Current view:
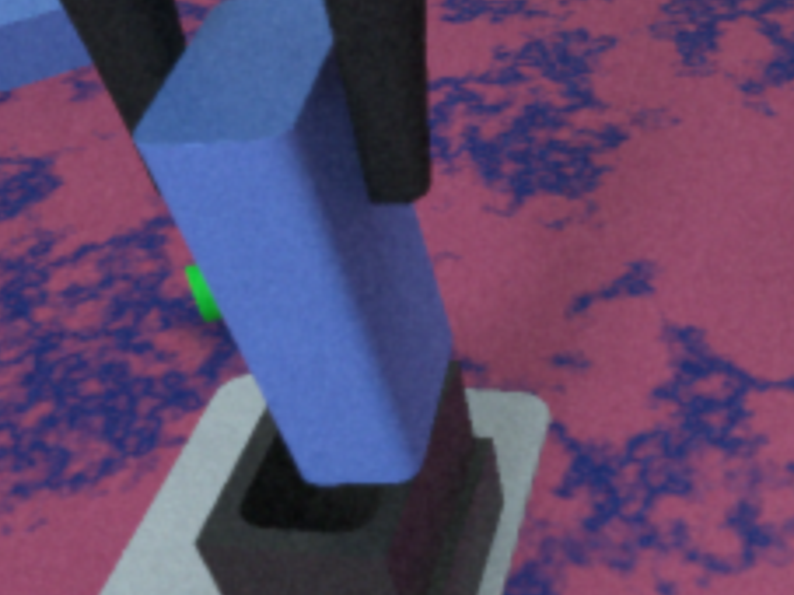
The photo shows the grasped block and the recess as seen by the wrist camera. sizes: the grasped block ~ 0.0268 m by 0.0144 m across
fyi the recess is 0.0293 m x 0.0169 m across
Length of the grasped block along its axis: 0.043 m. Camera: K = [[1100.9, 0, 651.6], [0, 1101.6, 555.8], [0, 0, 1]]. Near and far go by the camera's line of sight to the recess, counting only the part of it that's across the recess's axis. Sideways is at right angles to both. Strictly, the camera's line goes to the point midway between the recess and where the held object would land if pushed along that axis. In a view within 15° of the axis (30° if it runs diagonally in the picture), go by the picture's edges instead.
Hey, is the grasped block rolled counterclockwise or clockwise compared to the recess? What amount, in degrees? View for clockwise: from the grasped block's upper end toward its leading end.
4 degrees counterclockwise
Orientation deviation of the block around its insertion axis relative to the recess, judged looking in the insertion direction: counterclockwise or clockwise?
counterclockwise
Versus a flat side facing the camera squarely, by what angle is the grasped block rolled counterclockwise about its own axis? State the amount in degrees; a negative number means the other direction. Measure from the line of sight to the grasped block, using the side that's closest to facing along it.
-26
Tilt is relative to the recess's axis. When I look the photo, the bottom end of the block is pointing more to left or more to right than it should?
right
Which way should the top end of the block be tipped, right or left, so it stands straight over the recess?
It should be tipped right.
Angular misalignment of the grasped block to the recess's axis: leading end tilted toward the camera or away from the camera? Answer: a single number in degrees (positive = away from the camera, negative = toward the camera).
1
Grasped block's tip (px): (381, 401)
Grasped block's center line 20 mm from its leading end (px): (328, 266)
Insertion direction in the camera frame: [0.02, 0.65, 0.76]
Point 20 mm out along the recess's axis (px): (293, 316)
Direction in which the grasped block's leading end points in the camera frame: [0.09, 0.62, 0.78]
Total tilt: 4 degrees
